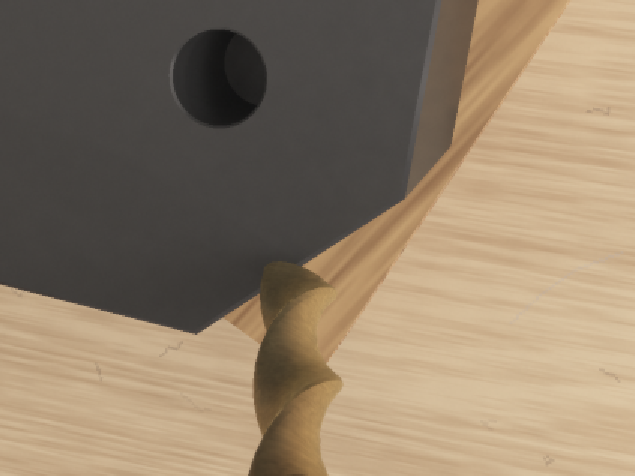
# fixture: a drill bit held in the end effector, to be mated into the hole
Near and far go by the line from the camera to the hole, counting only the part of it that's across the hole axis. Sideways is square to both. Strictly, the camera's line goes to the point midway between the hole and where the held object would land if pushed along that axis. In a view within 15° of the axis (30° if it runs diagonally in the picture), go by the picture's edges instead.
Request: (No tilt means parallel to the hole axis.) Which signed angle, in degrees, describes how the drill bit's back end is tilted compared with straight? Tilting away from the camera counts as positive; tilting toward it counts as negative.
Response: -7°
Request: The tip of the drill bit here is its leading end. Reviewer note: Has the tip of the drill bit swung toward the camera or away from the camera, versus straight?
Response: The tip has swung 7° away from the camera.
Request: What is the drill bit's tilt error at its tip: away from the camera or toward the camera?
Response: The tip is off by 7° away from the camera.
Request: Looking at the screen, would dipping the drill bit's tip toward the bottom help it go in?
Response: Yes
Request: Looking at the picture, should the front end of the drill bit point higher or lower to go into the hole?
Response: lower
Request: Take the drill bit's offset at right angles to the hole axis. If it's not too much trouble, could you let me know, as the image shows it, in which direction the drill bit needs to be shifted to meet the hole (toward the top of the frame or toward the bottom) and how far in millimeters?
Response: Toward the top of the frame, 28 mm
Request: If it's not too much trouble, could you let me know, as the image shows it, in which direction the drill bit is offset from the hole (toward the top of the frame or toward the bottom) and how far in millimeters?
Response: Toward the bottom of the frame, 28 mm
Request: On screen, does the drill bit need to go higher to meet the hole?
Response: Yes
